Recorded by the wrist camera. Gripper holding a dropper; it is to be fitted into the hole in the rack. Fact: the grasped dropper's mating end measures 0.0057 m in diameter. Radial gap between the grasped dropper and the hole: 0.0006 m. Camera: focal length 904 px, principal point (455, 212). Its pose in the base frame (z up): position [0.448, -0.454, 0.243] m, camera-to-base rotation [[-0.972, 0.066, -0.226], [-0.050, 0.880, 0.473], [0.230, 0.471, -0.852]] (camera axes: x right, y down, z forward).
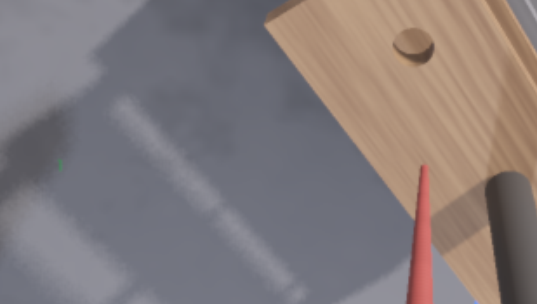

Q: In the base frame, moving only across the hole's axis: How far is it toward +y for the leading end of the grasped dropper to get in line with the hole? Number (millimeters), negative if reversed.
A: -3.8

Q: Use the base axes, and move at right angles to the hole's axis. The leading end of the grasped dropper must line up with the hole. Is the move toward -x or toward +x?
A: +x

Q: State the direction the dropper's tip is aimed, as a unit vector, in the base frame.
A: [-0.20, -0.31, -0.93]

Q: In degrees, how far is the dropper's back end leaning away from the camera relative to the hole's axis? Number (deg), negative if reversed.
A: 11

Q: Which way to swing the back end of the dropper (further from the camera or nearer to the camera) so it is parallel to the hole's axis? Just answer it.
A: nearer

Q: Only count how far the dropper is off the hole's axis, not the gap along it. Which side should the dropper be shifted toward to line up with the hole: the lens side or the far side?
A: the lens side

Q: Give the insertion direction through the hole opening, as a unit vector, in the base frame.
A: [-0.17, -0.11, -0.98]

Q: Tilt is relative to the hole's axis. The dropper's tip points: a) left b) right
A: b

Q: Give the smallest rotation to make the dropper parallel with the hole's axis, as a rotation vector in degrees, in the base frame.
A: [11, -2, -2]

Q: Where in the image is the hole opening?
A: (413, 47)

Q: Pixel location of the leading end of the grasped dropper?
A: (424, 167)

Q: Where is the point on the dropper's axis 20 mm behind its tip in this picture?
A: (420, 278)

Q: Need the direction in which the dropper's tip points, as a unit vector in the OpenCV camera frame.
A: [0.00, -0.72, 0.69]

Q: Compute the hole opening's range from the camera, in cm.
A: 15.2 cm

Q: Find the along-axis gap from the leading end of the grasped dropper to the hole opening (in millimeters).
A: 31.2 mm

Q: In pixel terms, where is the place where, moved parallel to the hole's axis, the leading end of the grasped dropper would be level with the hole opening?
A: (419, 68)

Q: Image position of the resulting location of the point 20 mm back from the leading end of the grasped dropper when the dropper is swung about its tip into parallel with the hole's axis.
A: (428, 255)
